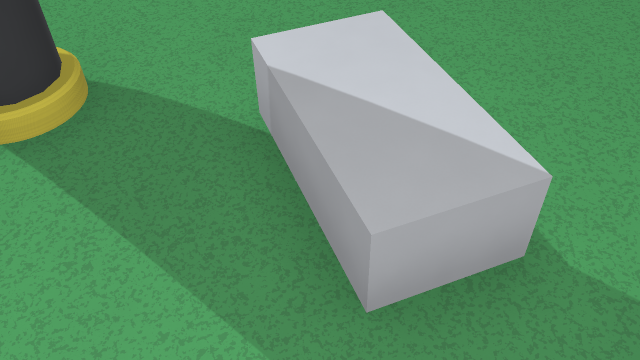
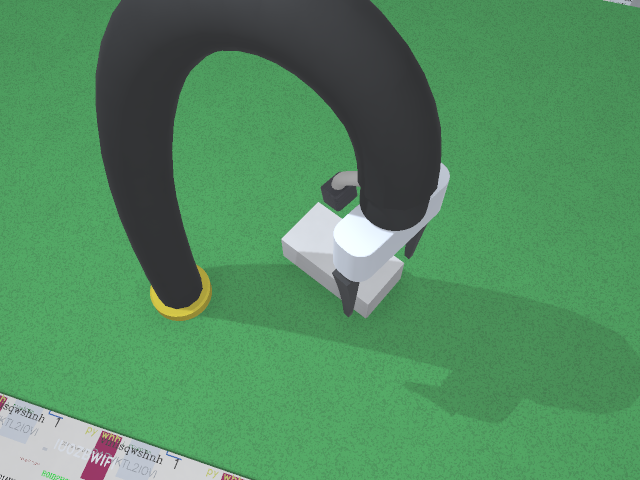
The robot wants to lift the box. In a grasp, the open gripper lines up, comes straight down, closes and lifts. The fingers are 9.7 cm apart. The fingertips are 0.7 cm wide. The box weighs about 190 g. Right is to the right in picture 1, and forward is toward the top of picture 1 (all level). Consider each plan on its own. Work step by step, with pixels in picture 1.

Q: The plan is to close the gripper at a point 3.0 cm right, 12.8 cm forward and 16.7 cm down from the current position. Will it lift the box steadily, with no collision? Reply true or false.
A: Open fingertips: [288, 126] and [466, 90]
Their height above the table: 4.8 cm
Way in: clear.
The fingers overlap it by 0.6 cm from their tips.
Width at the pads: 8.5 cm
Once gripped, the pads press on it about 5° from head-on.
Weight: about 190 g
Center of mass: [375, 137], 0.3 cm horizontally from the middle of where it's gripped
The pads can hold that.
Answer: true

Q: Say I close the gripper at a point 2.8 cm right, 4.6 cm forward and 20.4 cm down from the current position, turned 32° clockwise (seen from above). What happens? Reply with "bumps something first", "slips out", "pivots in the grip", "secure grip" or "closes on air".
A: Open fingertips: [283, 261] and [496, 303]
Their height above the table: 1.1 cm
Way in: clear.
The fingers overlap it by 4.3 cm from their tips.
They meet a corner or a slope.
That's too steep for friction to hold.
Answer: slips out

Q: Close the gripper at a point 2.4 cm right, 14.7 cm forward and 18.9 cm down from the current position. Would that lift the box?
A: Open fingertips: [282, 137] and [444, 104]
Their height above the table: 2.6 cm
Way in: clear.
The fingers overlap it by 2.8 cm from their tips.
Width at the pads: 8.6 cm
Once gripped, the pads press on it head-on.
Weight: about 190 g
Center of mass: [375, 137], 1.8 cm horizontally from the middle of where it's gripped
The pads can hold that.
Answer: Yes
